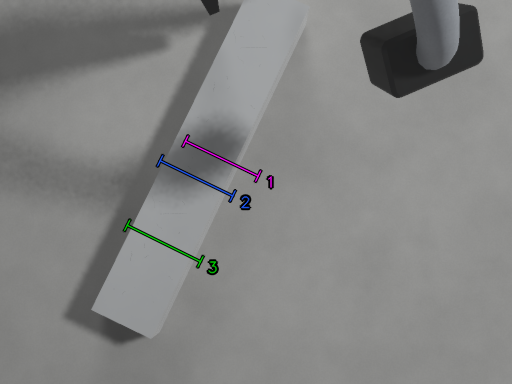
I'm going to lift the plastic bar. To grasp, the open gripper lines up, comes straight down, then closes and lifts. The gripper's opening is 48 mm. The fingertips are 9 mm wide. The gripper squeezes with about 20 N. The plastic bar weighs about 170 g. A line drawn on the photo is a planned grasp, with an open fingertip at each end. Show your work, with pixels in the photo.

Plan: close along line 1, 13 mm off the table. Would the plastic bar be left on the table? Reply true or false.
Open fingertips: (185, 141) and (258, 176)
Way in: a finger hits the plastic bar at (175, 139).
Answer: true
